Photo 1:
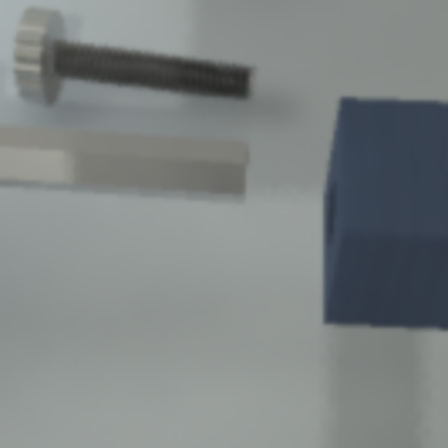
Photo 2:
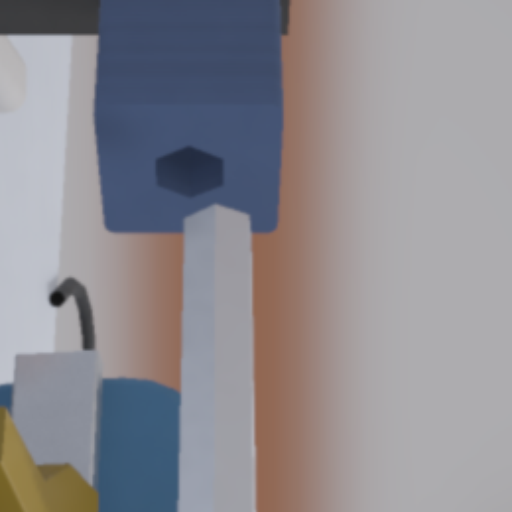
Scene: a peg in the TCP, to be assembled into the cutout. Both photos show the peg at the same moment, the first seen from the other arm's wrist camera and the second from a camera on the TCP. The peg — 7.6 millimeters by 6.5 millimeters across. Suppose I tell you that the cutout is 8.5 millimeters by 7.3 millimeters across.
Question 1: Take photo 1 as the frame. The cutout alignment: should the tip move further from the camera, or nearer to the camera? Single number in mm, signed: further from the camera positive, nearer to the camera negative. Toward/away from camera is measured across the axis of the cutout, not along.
0.2
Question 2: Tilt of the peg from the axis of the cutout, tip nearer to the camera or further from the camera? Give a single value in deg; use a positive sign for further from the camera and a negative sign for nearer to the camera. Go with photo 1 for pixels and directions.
-1
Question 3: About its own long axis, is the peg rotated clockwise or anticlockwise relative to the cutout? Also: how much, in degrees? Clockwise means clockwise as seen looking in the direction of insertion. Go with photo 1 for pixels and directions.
anticlockwise, 5°
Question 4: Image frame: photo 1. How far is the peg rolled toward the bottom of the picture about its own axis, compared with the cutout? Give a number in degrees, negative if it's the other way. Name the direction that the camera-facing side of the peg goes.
-5
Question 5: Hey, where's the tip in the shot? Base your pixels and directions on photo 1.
(247, 173)
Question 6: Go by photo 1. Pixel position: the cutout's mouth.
(331, 214)
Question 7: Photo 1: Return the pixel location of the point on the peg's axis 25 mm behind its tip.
(42, 159)
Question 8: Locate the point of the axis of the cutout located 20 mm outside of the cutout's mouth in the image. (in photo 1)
(167, 206)
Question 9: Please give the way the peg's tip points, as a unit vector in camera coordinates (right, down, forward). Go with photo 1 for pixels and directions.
[1.00, 0.08, -0.05]
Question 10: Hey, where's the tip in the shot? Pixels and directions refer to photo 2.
(218, 229)
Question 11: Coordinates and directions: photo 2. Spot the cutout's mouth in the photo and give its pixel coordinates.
(189, 172)
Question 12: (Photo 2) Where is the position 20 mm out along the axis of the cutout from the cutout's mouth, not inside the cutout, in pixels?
(187, 322)
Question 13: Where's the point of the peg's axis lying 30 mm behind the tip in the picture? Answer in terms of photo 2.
(217, 479)
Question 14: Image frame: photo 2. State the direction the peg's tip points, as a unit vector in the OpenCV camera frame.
[0.00, -0.80, 0.60]
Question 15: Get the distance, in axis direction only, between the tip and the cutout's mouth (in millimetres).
10.5 mm
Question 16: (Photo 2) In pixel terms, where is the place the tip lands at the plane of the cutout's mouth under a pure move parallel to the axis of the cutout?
(218, 152)
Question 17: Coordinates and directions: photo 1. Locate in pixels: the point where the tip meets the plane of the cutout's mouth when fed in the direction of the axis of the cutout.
(334, 177)
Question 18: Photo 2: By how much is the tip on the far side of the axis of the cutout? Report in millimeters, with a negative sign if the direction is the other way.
-3.2
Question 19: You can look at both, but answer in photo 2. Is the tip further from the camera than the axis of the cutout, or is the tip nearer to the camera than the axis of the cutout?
nearer
